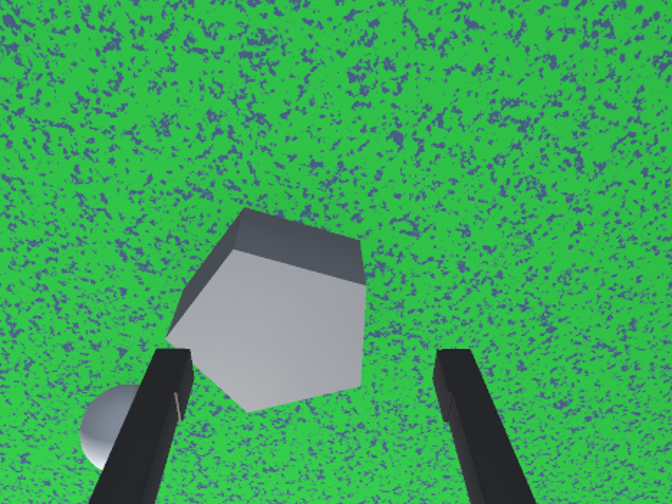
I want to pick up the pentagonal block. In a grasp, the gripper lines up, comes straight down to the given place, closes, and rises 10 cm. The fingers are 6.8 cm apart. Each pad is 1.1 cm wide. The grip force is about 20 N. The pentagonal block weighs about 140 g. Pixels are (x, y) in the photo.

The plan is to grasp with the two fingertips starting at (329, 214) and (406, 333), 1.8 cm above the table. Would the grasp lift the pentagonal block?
No
